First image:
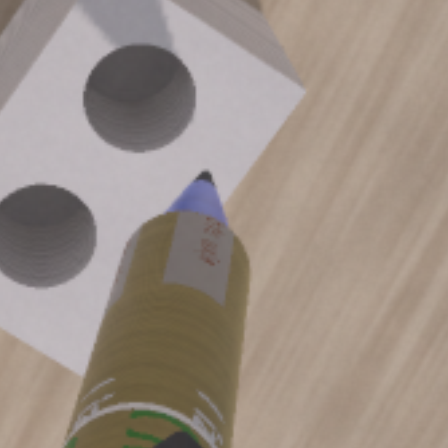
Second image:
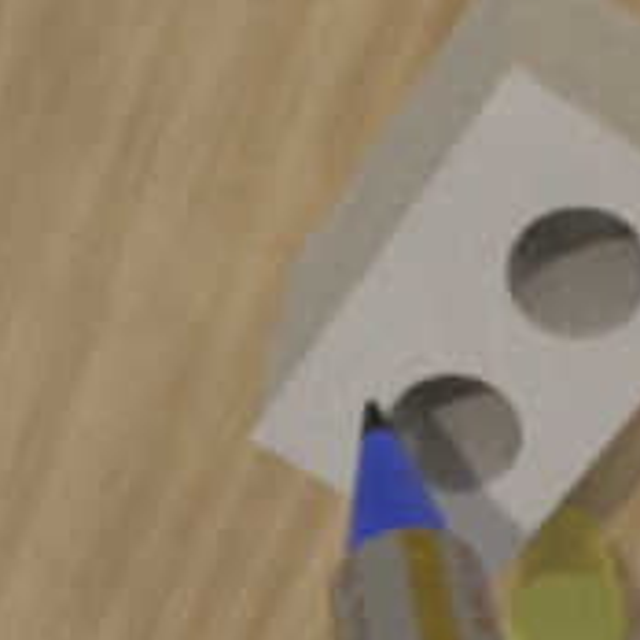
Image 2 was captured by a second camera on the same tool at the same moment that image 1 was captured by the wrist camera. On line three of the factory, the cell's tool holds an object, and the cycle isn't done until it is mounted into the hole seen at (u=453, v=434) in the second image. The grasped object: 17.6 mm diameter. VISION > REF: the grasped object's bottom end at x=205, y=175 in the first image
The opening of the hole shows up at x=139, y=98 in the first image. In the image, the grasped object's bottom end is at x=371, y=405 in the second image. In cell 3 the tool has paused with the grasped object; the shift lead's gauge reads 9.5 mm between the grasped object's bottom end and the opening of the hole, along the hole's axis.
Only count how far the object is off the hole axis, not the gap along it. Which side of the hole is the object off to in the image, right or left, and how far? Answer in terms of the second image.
Left, 10.9 mm
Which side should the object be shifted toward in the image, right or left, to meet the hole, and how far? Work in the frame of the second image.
Right, 10.9 mm
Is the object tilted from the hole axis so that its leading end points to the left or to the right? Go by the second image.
Left
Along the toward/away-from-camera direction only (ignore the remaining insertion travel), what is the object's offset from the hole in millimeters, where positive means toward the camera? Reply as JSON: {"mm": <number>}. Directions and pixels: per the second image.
{"mm": 8.6}
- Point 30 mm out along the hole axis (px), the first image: x=154, y=159
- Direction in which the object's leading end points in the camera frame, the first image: [0.12, -0.27, 0.96]
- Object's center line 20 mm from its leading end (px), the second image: x=388, y=491
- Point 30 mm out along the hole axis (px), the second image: x=443, y=564
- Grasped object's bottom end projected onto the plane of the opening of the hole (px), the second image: x=376, y=368
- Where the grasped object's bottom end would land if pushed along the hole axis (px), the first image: x=199, y=155
